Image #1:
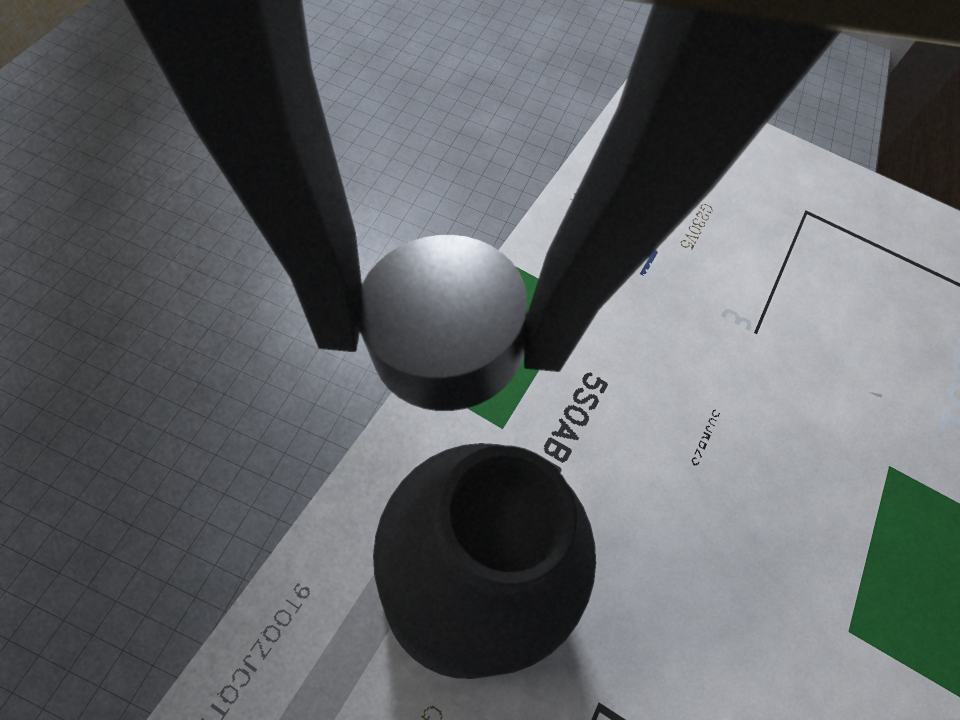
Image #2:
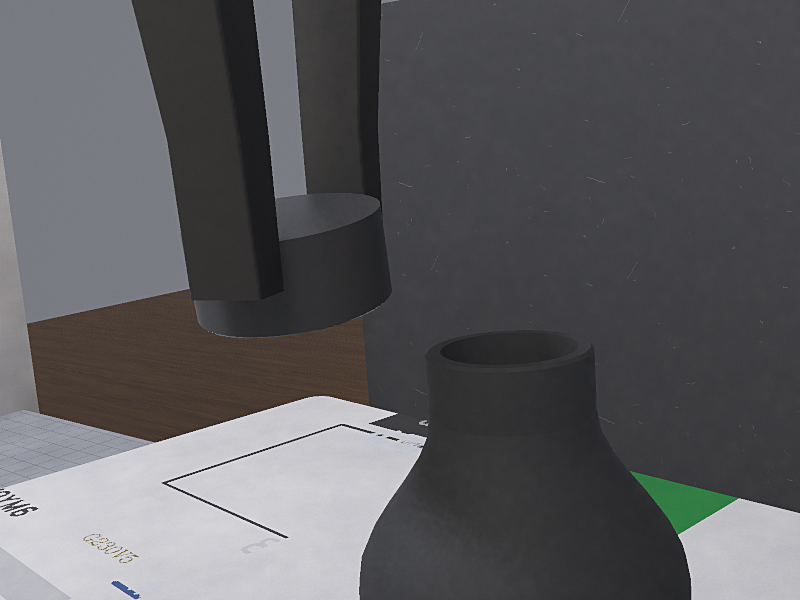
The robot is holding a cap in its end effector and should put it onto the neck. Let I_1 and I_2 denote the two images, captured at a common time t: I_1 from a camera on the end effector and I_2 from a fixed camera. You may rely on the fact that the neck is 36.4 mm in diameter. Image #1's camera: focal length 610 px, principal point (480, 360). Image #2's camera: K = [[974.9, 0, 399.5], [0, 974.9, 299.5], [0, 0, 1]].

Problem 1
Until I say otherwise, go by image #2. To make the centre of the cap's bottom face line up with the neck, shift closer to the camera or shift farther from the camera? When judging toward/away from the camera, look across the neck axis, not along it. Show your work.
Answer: Image #2: bottom at (295, 302), neck at (508, 347)
Image #1: bottom at (448, 341), neck at (508, 511)
Let g be the gap along the axis, d the offset away from image #2's camera, and s the offset to the right in image #2
s ≈ -44.5 mm
In image #2 it looks 11.6 mm out along the axis: 0.97 g + 0.23 d + 0.02 s = 11.6
In image #1 it looks -35.5 mm across the axis (right is positive): 0.67 d + 0.74 s = -35.5
Solving: g = 13.8 mm, d = -3.8 mm
Answer: farther
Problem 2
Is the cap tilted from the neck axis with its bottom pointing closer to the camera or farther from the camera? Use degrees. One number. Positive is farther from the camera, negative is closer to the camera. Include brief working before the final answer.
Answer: If it were straight, the cap would be seen about 80° from end-on
It's seen about 73° from end-on
Its upper end leans 80 - 73 = 7° closer to the camera, so its bottom points farther from the camera
Answer: 7
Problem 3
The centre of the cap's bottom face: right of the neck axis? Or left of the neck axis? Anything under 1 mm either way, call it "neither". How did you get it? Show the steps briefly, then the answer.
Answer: Bottom at (295, 302), neck at (508, 347)
Gap along the axis ≈ 13.9 mm
Pushed straight on, it lands at (301, 366)
Its miss has a component of 207.9 px left
Scale that way ≈ 4.67 px/mm
Offset = 207.9 / 4.67 = 44.5 mm
Answer: left
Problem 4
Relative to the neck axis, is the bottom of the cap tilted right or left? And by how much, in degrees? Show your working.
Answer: Bottom at (295, 302)
10 mm back along its center line: (287, 257)
If it were straight, that would be at (291, 255)
The difference has a component of 2.8 px left
At about 4.82 px/mm, that's 2.8 / 4.82 = 0.6 mm
Its upper end leans asin(0.6 / 10) = 3° that way, so its bottom points right
Answer: 3 degrees right
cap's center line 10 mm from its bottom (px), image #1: (444, 320)
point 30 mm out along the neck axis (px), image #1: (528, 475)
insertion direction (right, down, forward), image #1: [-0.10, 0.47, 0.88]
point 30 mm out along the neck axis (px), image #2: (501, 209)
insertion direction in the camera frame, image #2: [0.07, 0.98, 0.17]
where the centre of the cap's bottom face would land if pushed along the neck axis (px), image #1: (445, 365)
